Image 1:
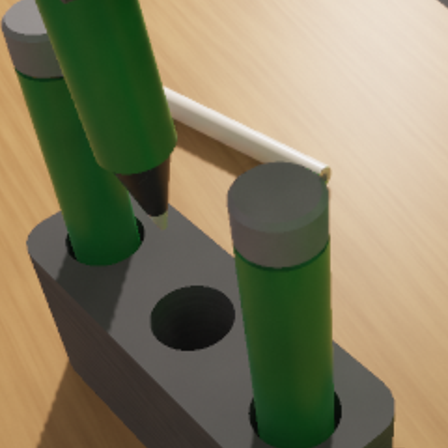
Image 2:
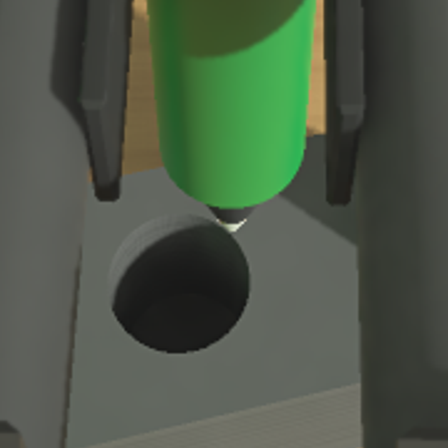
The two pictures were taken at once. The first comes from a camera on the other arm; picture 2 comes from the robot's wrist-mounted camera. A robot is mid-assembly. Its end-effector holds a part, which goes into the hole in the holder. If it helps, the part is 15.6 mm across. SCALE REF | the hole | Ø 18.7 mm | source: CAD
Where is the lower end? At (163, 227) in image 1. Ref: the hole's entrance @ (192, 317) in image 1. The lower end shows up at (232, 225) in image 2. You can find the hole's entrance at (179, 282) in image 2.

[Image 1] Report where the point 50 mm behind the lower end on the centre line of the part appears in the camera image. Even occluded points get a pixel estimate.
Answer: (91, 12)
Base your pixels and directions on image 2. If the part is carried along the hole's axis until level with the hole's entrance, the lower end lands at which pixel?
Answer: (232, 279)
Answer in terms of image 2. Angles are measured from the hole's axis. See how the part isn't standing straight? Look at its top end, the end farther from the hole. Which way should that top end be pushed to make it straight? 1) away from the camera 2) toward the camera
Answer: 2
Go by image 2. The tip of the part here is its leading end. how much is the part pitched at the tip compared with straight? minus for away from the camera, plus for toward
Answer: +5°
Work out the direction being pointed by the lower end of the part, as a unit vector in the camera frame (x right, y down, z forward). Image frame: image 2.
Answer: [-0.02, 0.57, 0.82]
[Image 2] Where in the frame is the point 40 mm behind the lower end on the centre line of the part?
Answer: (231, 57)
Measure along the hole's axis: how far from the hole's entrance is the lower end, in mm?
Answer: 21.4 mm
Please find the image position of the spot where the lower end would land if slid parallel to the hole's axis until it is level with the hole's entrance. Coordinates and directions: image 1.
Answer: (178, 297)
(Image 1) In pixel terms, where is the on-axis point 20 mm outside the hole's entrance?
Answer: (179, 252)
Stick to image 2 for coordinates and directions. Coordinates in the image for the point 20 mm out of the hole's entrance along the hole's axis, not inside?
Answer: (173, 231)
